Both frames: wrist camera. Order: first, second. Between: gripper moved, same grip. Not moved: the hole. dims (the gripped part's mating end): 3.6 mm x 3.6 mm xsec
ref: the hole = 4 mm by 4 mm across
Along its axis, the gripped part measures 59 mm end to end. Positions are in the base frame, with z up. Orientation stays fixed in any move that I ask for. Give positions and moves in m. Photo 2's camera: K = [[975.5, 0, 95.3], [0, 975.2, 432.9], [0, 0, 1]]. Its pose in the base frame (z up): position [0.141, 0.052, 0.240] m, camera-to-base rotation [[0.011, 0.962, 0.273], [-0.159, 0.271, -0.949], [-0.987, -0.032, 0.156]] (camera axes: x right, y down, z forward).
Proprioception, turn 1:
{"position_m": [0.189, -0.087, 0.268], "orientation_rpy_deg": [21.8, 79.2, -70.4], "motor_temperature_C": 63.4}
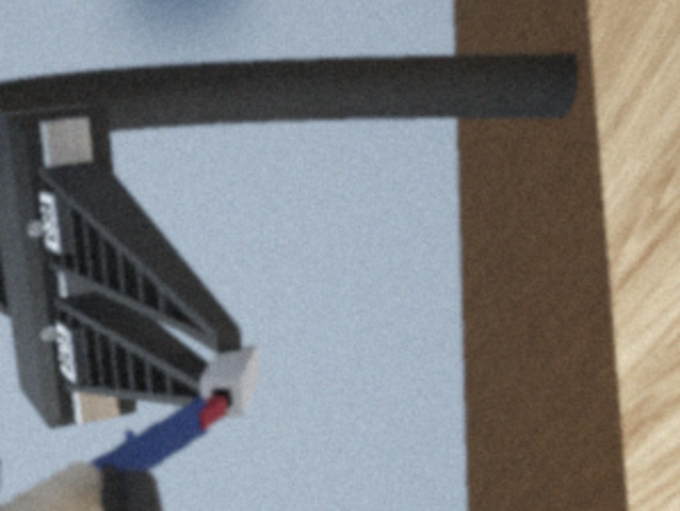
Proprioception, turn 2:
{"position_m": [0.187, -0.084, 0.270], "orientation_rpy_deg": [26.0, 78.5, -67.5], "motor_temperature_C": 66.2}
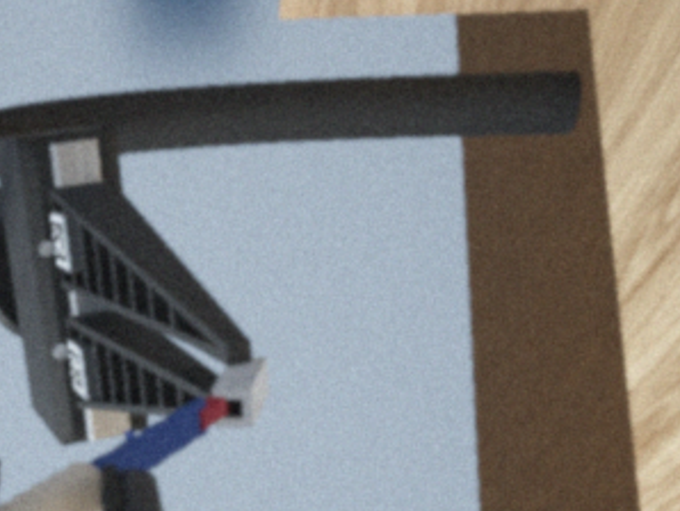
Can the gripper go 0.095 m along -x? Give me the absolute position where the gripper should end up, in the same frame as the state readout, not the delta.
[0.092, -0.084, 0.270]
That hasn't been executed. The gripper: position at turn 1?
[0.189, -0.087, 0.268]
